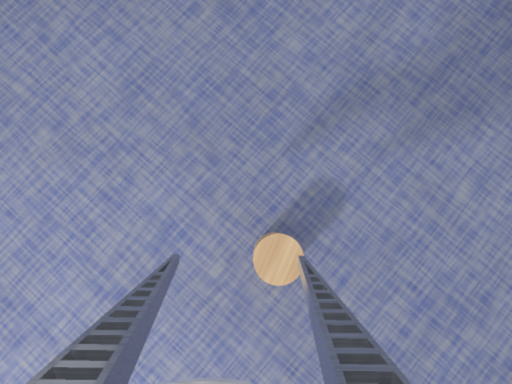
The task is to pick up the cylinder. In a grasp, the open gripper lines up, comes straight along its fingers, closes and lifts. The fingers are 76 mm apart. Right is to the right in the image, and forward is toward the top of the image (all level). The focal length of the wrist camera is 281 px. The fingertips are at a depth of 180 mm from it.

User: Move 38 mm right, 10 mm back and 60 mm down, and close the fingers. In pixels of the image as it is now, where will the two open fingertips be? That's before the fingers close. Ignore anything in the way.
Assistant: (242, 262) and (331, 263)

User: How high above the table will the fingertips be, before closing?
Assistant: 41 mm

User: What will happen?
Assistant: It's held firmly, and lifts cleanly.

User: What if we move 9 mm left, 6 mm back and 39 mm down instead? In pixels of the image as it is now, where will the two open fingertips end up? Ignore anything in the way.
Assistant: (181, 260) and (279, 262)

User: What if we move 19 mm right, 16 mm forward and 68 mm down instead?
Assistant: (221, 231) and (307, 232)

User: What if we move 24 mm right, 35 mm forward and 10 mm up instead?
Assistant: (216, 203) and (338, 204)

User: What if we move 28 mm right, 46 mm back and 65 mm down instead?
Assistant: (231, 305) and (320, 306)
